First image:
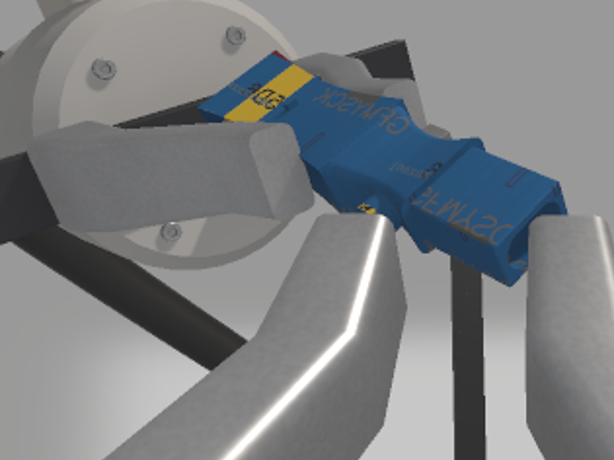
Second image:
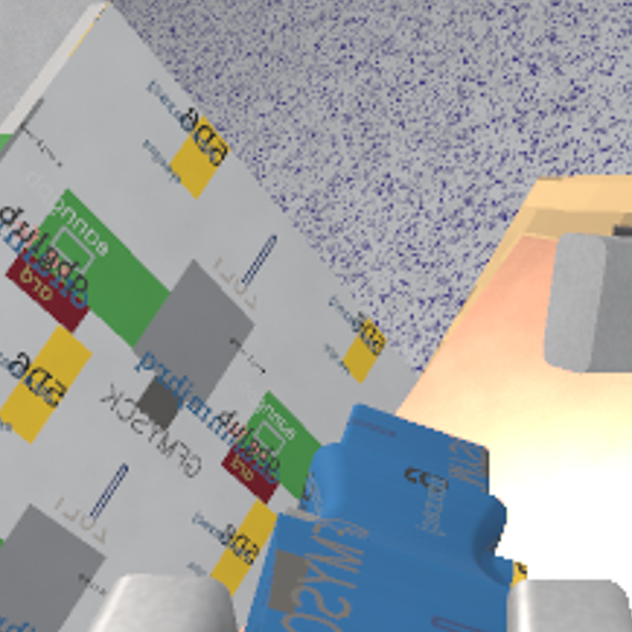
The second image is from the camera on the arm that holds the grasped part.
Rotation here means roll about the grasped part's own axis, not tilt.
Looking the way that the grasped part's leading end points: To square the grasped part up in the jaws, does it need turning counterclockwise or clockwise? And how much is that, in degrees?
counterclockwise, 20°

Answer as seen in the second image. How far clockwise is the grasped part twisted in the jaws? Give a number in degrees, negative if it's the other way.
20

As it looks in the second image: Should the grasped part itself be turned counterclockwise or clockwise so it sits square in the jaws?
counterclockwise
